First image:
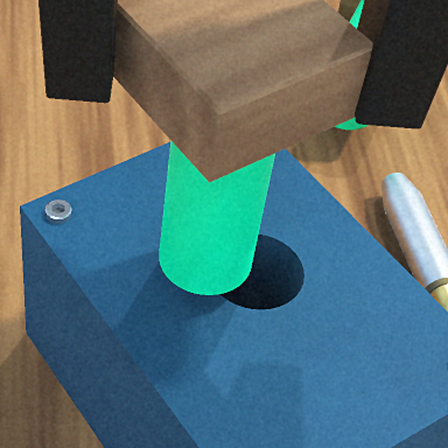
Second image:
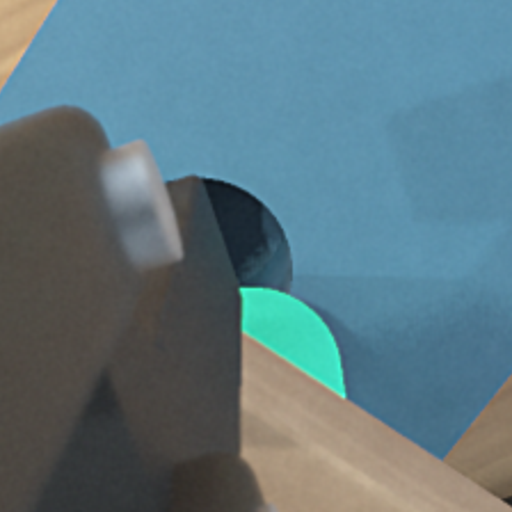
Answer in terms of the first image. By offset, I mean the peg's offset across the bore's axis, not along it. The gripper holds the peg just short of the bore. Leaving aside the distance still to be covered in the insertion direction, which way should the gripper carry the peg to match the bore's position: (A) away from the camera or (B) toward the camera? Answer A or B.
A

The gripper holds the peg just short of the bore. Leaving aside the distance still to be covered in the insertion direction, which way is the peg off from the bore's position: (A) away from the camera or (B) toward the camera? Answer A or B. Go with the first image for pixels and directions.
B

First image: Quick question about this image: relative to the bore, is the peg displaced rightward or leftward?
It's displaced leftward.
